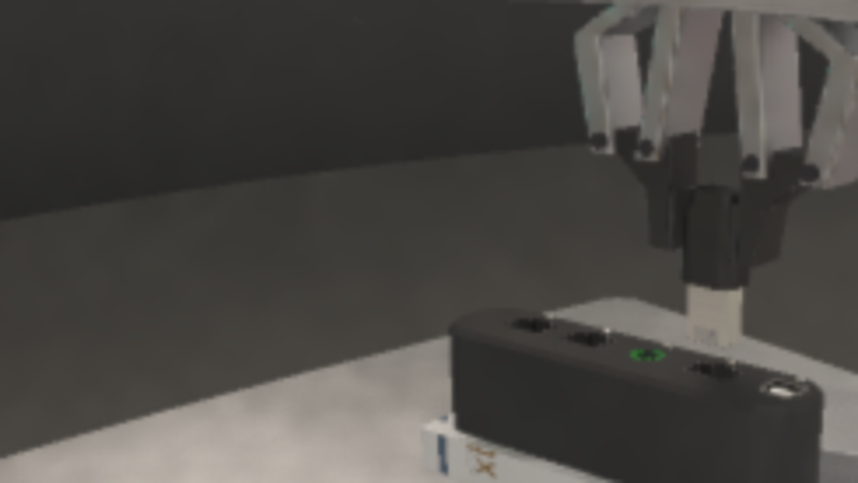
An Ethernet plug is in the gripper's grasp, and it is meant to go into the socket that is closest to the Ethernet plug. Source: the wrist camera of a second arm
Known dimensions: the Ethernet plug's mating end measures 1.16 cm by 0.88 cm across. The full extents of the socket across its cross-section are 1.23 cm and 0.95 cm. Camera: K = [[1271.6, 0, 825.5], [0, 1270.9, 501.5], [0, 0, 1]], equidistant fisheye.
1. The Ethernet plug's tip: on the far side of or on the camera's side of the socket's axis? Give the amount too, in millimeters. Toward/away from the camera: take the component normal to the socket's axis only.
Unclear from this view: probably between 4.0 mm to the camera's side and 7.0 mm to the far side. I'd look again from closer, or from another side.

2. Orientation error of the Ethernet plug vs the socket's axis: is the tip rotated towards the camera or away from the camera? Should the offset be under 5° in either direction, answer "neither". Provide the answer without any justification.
neither

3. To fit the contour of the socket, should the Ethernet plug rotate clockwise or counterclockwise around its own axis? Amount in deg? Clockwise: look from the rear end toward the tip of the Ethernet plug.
Can't tell exactly from this view: somewhere between 18.0° clockwise and 17.0° counterclockwise. I'd look again from closer, or from another side.

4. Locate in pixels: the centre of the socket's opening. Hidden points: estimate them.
[713, 371]

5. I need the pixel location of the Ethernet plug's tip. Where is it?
[713, 340]

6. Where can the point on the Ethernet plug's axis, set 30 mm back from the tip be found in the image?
[718, 224]

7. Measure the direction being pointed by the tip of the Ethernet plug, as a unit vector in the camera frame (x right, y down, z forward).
[-0.07, 0.90, 0.42]

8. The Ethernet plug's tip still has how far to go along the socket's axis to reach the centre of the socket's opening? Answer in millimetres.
8.2 mm

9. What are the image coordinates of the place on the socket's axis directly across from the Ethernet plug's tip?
[714, 340]

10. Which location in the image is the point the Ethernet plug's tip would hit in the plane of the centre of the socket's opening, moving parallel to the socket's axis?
[711, 371]

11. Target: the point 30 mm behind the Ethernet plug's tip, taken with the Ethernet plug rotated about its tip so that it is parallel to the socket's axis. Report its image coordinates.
[717, 224]
